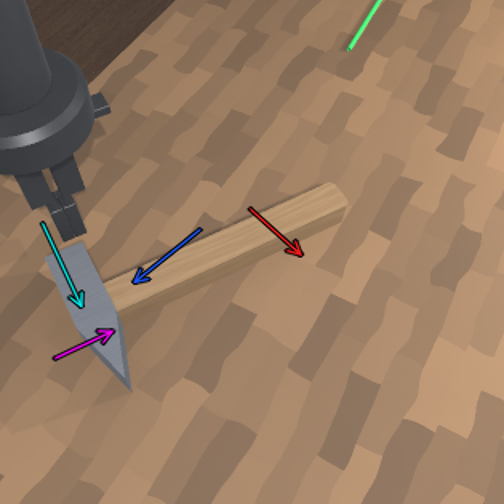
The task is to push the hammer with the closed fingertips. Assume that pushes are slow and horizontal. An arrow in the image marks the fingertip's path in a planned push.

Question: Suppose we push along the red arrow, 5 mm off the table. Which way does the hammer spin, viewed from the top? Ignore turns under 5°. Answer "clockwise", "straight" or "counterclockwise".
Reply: clockwise
